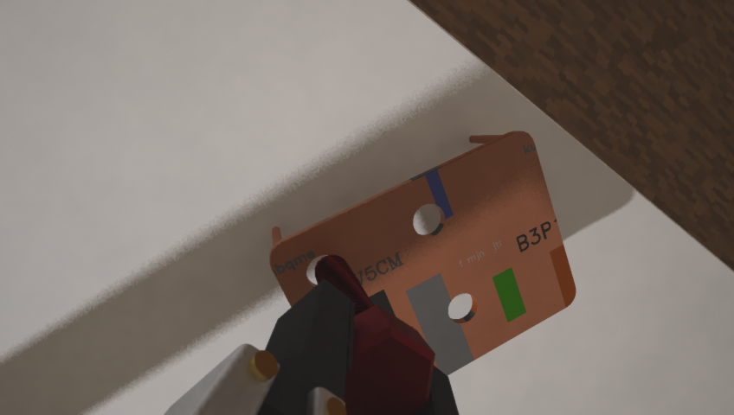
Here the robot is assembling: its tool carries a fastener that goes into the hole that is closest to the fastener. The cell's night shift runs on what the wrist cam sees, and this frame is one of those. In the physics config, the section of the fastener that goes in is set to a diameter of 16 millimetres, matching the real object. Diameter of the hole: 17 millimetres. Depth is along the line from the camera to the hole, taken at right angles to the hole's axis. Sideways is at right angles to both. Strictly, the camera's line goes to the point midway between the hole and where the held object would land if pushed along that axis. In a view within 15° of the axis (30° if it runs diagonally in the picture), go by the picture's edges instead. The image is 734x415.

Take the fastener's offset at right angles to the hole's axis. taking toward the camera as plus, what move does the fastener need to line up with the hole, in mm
-2.0 mm

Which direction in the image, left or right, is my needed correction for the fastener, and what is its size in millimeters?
Left, 3.1 mm
